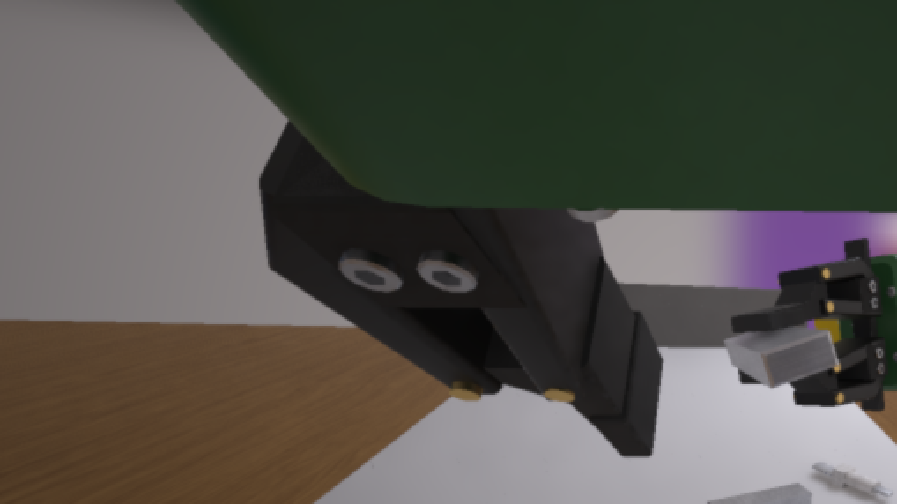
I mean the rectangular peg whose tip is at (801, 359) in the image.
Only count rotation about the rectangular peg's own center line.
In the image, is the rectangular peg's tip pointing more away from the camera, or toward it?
toward
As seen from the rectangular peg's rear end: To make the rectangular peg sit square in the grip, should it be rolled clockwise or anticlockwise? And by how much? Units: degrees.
anticlockwise, 10°
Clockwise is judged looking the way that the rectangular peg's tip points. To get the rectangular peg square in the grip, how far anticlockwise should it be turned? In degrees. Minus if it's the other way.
+10
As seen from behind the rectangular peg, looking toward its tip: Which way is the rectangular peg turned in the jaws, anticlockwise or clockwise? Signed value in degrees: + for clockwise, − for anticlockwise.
+10
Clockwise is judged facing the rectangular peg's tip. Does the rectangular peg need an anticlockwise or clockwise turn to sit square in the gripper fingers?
clockwise
